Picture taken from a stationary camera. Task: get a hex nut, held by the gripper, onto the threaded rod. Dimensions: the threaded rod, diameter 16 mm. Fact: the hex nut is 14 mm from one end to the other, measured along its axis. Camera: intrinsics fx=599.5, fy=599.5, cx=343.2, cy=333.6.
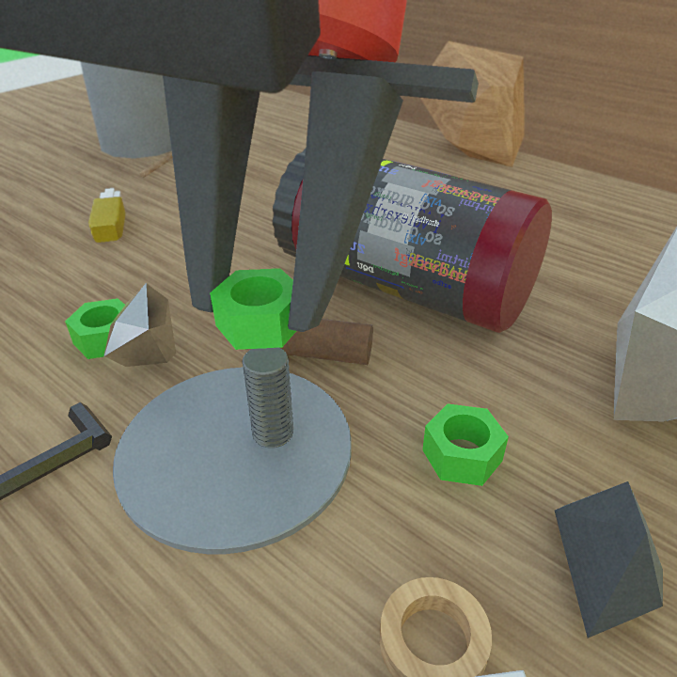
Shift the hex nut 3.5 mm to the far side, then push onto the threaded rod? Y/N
No. That move goes the wrong way. Move the hex nut 3.5 mm to the near side. Then push it straight on.
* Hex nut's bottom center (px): (260, 324)
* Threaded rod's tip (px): (265, 358)
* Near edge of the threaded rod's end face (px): (266, 372)
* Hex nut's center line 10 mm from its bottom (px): (257, 300)
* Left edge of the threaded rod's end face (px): (243, 360)
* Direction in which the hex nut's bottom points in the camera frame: [0.01, 0.78, 0.63]
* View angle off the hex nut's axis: 53°
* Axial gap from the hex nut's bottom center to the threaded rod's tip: 11.9 mm
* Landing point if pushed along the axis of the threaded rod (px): (263, 351)
